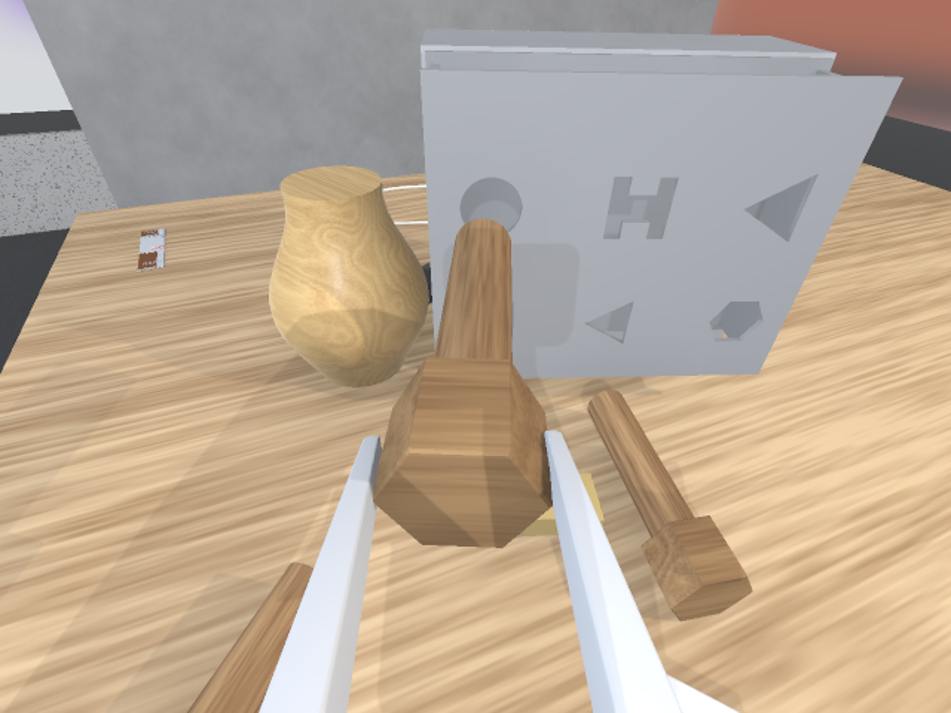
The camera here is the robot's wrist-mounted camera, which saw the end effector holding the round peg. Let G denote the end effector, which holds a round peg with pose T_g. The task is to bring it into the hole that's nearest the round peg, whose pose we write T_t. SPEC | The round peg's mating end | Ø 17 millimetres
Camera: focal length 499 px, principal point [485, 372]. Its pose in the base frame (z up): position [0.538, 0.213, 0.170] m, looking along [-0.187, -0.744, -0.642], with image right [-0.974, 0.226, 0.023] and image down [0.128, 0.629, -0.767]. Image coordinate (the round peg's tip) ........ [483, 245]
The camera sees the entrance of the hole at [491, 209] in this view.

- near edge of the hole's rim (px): [487, 177]
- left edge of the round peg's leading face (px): [455, 248]
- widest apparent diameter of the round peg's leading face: 56 px
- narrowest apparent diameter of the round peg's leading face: 52 px
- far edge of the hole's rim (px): [494, 237]
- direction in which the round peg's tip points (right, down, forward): [0.04, -0.65, 0.76]
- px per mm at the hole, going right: 2.9
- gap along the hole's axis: 26.7 mm
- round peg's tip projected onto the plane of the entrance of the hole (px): [479, 210]
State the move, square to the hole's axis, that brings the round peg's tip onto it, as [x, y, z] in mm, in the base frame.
[-4.0, 0.7, 0.6]
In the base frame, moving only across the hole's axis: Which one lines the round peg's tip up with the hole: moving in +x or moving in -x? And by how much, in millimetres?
-x, 4.0 mm
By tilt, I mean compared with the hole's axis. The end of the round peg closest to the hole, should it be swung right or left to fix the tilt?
It should be swung left.
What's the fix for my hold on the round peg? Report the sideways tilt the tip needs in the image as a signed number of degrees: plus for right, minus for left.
-5°
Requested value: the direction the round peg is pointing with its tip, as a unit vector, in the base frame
[-0.26, -0.97, 0.01]
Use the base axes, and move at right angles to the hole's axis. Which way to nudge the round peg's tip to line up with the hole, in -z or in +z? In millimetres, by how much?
+z, 0.6 mm
